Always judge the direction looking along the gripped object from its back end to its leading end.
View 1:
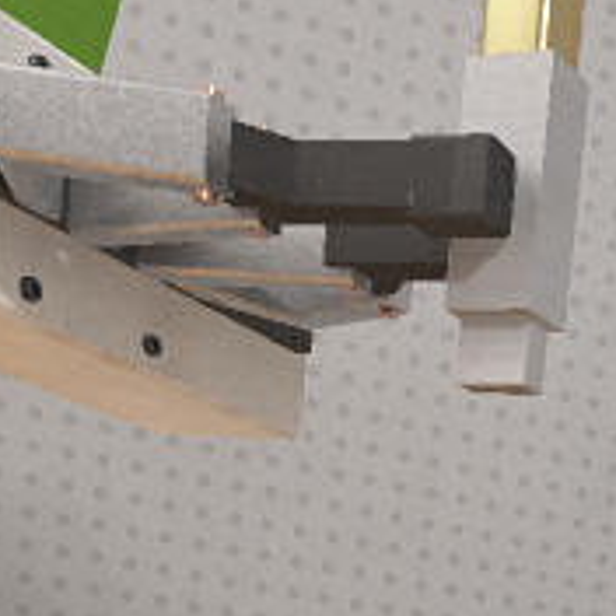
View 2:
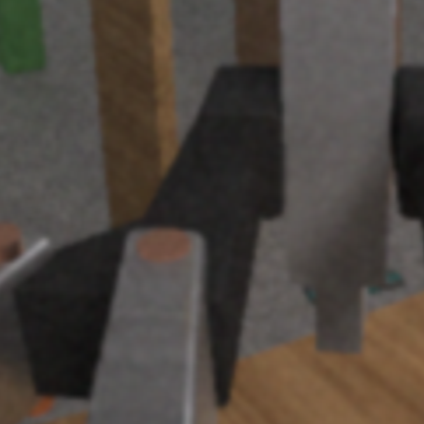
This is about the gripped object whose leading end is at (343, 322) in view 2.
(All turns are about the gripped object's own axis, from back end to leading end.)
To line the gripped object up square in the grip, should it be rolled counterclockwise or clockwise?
counterclockwise
